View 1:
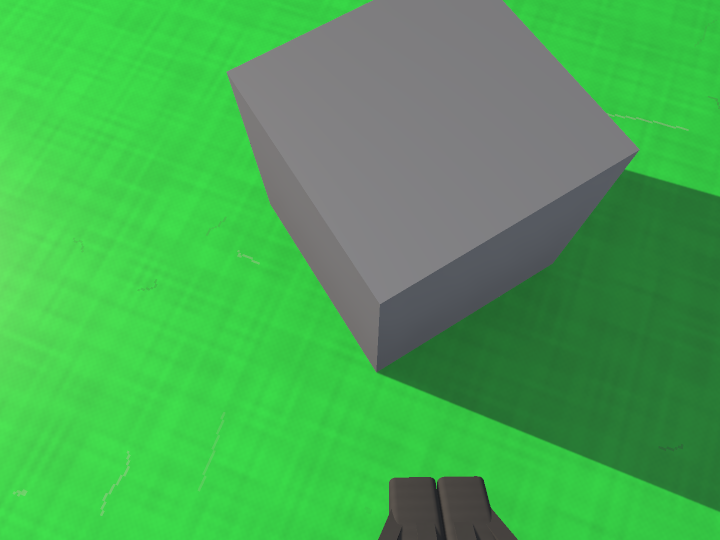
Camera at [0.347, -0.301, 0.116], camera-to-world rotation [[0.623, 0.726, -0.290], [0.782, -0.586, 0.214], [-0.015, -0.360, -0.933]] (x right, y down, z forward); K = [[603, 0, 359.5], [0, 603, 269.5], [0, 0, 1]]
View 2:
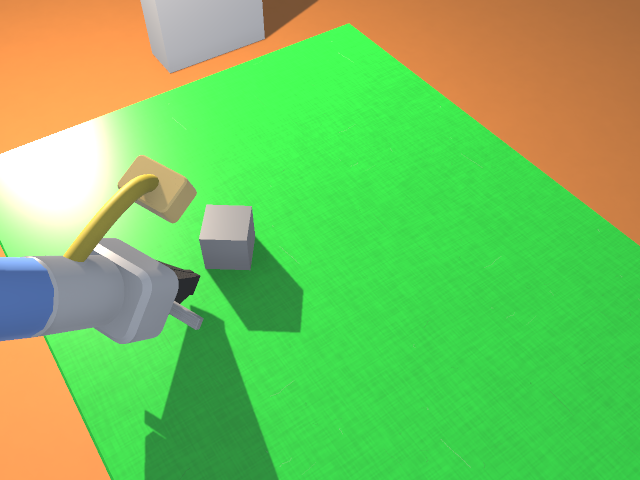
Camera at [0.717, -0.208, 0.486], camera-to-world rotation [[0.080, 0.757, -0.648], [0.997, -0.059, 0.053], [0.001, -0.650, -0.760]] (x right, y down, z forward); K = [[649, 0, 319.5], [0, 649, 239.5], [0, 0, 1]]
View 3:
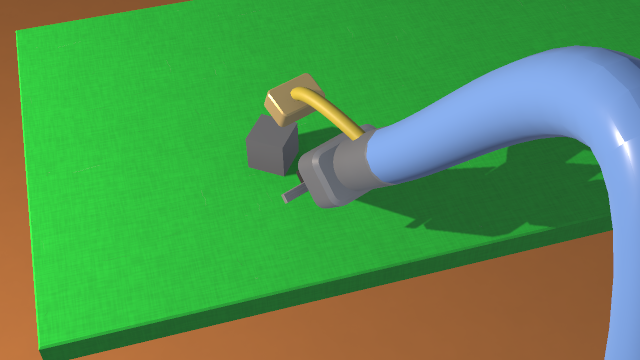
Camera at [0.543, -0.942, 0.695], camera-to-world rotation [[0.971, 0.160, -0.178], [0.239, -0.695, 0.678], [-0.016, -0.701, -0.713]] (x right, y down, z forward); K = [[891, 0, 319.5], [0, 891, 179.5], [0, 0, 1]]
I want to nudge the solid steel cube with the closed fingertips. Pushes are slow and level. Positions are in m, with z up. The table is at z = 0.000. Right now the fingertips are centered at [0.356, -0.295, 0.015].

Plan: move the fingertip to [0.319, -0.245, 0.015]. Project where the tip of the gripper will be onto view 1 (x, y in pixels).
[504, 184]

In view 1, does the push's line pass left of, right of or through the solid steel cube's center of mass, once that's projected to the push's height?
Right of it

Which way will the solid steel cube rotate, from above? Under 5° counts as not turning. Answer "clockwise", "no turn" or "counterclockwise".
counterclockwise

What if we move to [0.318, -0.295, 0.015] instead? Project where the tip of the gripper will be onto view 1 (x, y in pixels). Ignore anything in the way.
[291, 339]

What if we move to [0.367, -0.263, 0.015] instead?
[635, 448]
